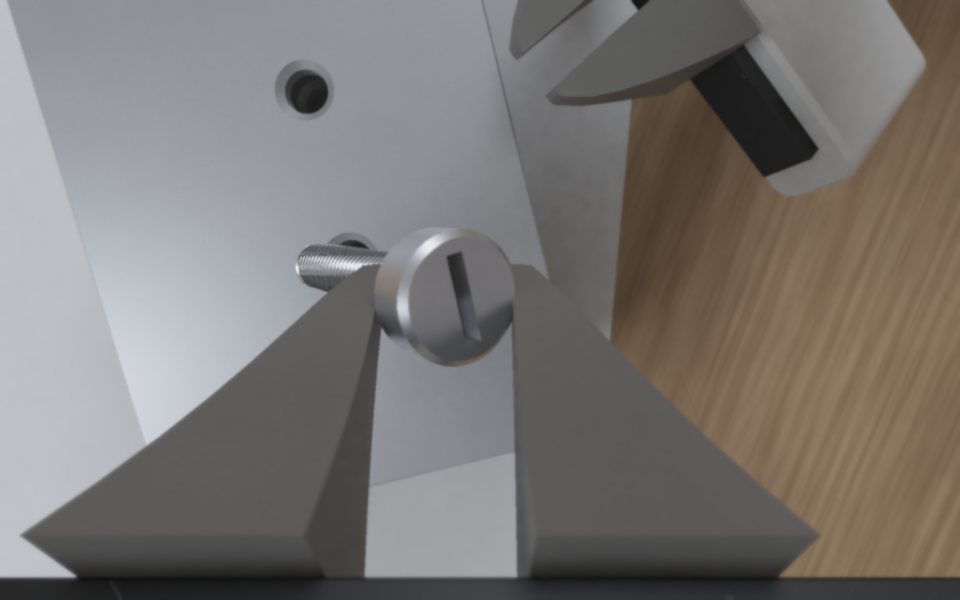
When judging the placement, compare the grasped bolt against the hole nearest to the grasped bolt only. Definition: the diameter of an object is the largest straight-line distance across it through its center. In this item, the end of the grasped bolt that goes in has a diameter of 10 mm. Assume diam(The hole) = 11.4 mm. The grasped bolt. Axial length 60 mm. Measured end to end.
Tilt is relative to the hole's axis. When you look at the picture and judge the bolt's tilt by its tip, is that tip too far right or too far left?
The tip is too far left.

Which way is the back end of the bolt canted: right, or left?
It's canted right.

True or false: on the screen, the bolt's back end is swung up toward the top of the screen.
False

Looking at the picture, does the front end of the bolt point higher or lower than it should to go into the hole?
higher

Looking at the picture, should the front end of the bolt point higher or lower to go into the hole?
lower
